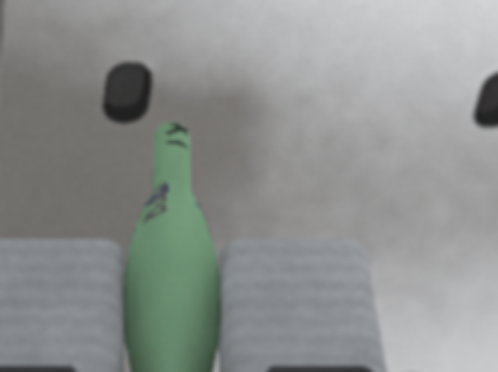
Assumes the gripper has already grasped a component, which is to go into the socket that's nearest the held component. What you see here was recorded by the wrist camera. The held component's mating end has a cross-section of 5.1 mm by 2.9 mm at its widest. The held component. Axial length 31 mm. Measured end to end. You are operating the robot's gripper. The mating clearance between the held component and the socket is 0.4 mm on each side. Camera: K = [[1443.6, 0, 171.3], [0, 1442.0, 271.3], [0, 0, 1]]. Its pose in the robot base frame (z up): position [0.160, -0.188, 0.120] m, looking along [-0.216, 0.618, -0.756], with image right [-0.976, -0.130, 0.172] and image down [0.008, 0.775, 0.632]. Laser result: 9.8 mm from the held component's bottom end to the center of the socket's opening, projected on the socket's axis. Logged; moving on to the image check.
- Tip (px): (171, 142)
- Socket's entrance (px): (127, 93)
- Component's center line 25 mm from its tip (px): (171, 345)
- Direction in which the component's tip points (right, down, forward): [0.00, -0.62, 0.79]
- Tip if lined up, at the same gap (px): (145, 157)
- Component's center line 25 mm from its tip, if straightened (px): (235, 349)
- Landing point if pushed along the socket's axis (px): (152, 78)

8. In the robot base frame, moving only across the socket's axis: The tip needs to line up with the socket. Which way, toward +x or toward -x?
+x

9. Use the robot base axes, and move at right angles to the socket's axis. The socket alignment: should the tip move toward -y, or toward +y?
+y

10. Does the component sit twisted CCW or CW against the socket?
It sits twisted 7.4° CCW.

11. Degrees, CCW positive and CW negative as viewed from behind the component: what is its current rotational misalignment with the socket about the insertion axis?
7.4°

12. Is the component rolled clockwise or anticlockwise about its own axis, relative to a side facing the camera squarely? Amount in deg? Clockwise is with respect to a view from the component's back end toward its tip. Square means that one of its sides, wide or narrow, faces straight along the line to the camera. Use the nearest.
0.0°

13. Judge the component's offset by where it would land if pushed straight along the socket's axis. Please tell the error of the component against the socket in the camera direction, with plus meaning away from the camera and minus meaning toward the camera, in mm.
-0.7 mm

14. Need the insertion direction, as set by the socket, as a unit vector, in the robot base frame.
[0.00, 0.00, -1.00]

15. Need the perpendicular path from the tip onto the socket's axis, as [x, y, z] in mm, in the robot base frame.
[2.0, 1.5, 0.0]

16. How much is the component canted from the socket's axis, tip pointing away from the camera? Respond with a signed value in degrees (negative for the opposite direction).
+4.0

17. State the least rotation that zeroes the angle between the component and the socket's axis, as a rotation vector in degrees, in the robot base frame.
[0, -10, 0]
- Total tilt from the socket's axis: 10.1°
